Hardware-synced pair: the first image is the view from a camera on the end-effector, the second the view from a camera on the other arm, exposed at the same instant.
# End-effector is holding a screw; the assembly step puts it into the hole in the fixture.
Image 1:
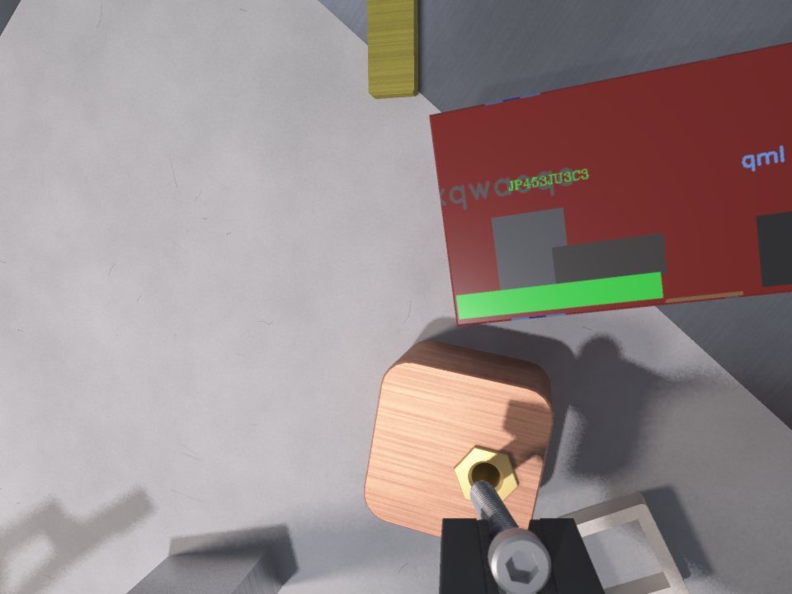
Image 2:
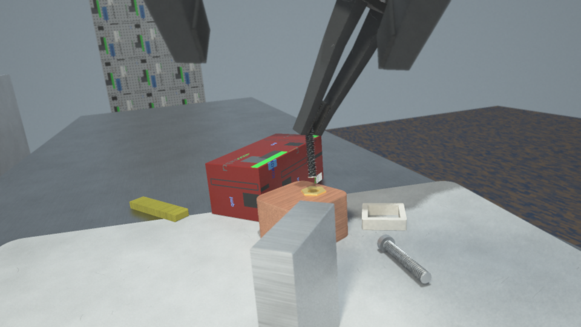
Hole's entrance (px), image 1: (485, 477)
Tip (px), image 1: (482, 493)
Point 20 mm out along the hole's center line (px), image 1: (479, 507)
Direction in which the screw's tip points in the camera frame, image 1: [0.00, 0.07, 1.00]
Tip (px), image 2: (312, 177)
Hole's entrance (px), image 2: (313, 190)
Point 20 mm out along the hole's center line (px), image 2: (311, 166)
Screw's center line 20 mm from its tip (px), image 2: (310, 152)
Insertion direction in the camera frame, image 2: [0.07, 0.96, 0.28]
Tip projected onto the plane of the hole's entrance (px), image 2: (313, 190)
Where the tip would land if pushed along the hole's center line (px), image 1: (485, 477)
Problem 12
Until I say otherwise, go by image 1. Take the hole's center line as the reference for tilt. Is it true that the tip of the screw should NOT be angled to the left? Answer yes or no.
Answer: yes
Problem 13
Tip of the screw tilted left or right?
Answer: Left
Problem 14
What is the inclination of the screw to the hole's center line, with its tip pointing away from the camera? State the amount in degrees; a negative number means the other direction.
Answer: +13
